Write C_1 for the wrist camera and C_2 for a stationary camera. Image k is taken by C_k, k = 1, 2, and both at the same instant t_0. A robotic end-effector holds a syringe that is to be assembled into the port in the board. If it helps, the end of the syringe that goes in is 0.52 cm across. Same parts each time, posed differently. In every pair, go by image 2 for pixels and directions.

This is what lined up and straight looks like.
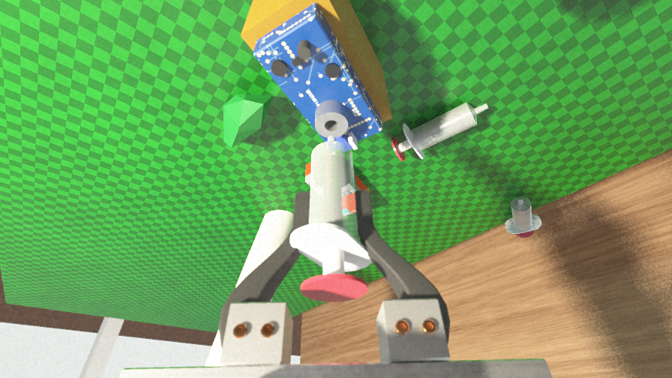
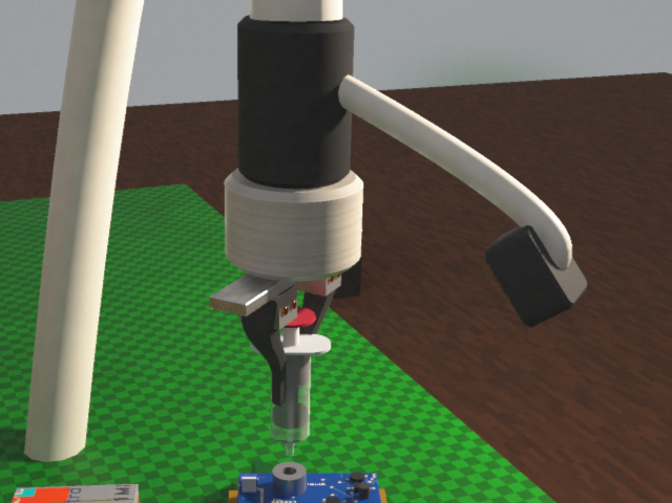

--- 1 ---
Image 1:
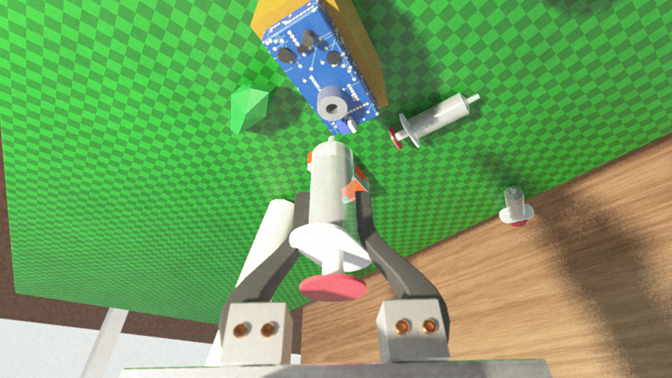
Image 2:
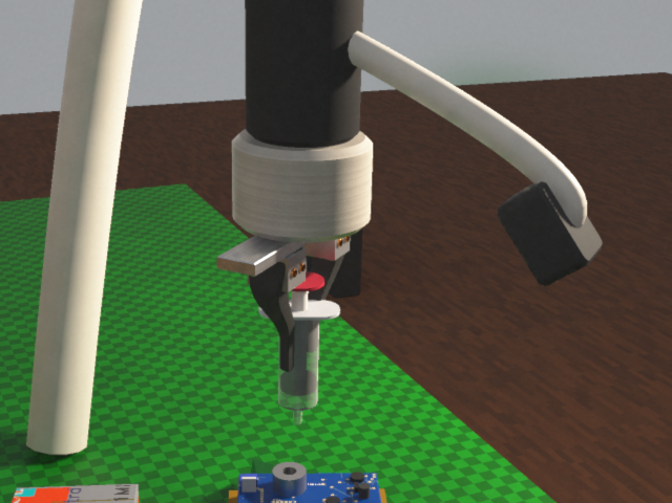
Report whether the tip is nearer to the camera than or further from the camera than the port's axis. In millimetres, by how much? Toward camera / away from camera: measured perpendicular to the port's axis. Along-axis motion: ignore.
Nearer, 1.9 mm
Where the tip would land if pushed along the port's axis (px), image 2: (296, 473)
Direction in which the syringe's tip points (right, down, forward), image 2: [-0.03, 0.94, 0.33]

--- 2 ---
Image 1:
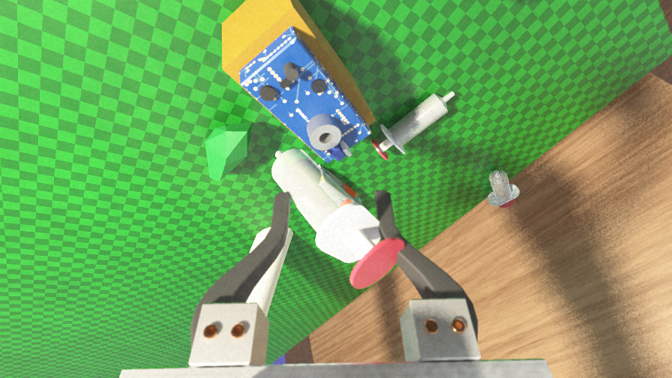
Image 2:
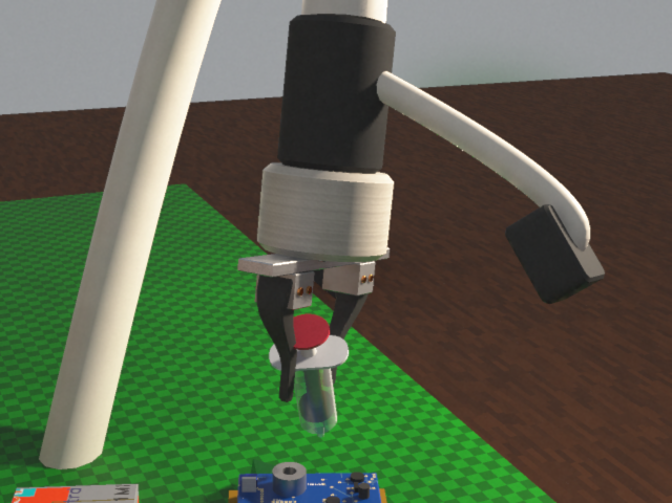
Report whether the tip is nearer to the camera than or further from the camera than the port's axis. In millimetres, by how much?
Further, 21.1 mm
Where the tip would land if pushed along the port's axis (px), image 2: (320, 450)
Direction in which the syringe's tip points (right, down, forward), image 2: [0.08, 0.77, 0.64]

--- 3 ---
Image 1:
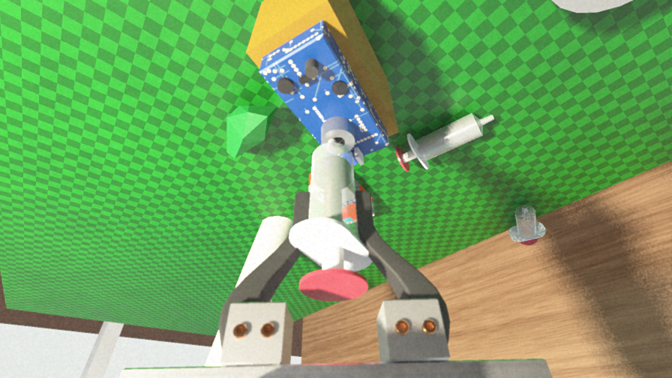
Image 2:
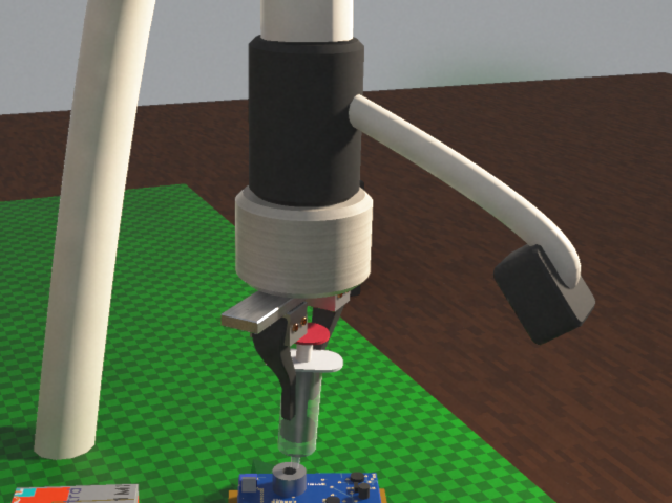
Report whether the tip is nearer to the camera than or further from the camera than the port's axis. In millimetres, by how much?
Further, 1.8 mm
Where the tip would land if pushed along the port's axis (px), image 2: (294, 469)
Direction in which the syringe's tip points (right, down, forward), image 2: [-0.09, 0.93, 0.35]

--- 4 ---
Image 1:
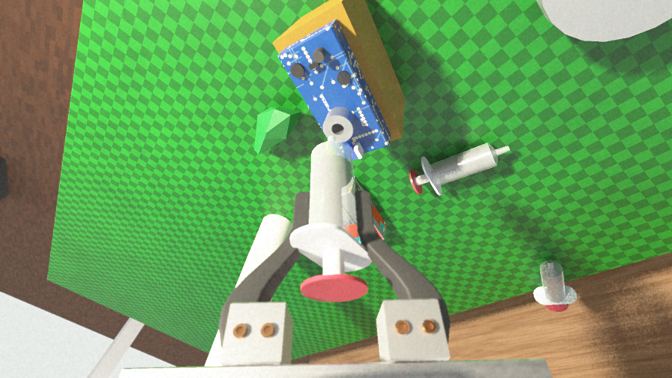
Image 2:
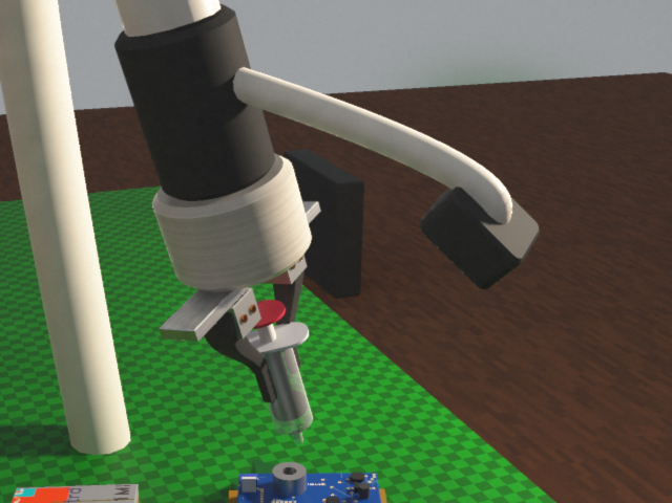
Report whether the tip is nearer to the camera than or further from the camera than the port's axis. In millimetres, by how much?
Nearer, 3.4 mm
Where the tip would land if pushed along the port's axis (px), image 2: (299, 474)
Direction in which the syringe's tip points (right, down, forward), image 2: [0.22, 0.87, 0.44]
